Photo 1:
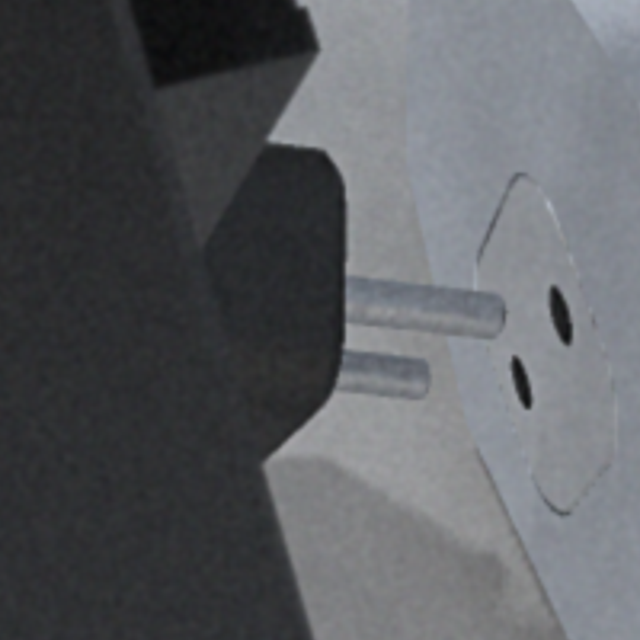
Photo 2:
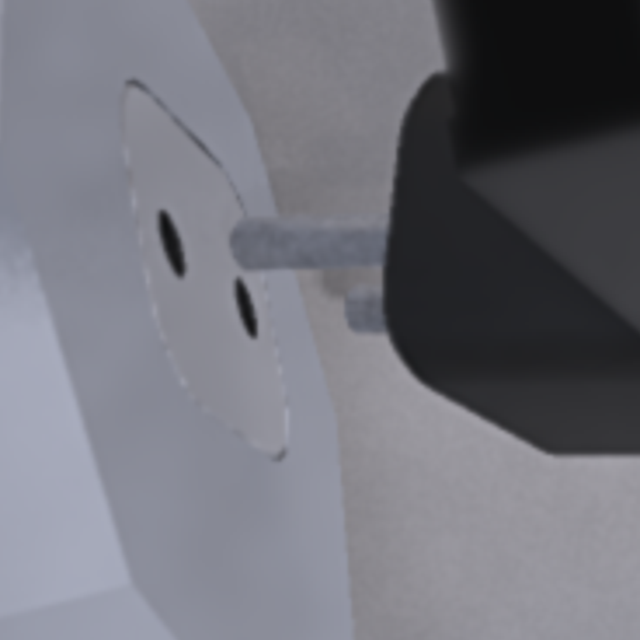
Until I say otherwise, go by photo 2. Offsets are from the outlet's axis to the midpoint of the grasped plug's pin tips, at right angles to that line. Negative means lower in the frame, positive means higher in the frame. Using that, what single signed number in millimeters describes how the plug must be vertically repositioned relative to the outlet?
+1.9 mm
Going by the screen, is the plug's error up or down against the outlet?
The error is down on the screen.
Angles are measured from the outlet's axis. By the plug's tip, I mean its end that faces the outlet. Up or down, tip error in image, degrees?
Up 11°
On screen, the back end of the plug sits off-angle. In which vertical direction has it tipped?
Down
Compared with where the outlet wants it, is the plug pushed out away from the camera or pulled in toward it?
Pulled in
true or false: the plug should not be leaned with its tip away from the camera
true
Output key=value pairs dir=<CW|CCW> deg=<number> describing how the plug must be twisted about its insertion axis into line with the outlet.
dir=CCW deg=2
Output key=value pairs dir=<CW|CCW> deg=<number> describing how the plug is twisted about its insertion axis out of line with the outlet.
dir=CW deg=2
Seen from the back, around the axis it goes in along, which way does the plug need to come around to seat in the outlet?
Counterclockwise
